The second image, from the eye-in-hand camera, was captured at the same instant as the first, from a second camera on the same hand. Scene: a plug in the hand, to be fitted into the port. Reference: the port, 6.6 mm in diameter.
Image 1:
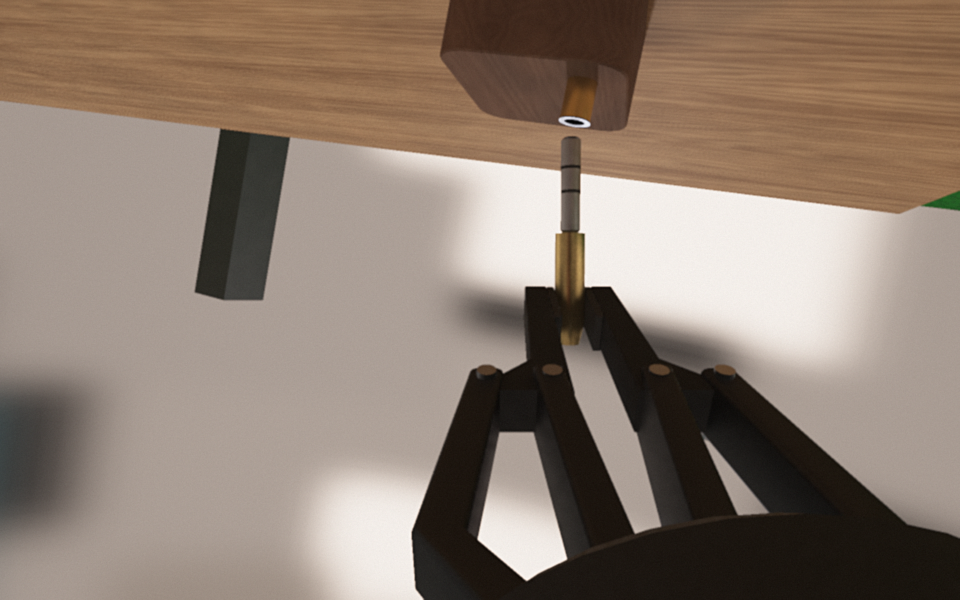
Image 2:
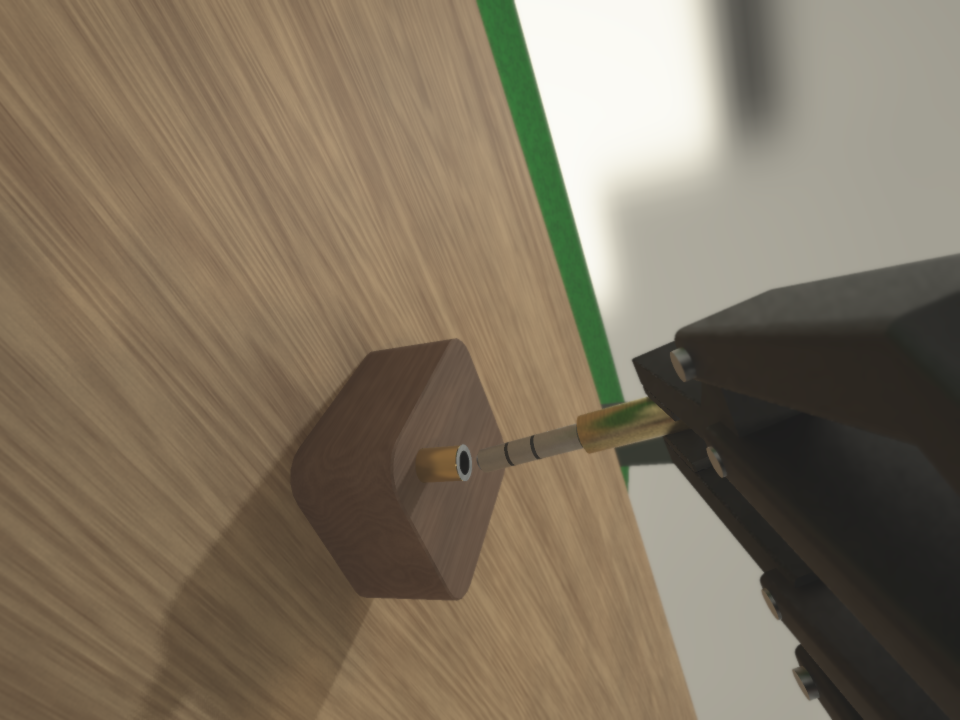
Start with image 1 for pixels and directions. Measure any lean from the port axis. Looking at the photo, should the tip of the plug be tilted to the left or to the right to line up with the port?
To the right.
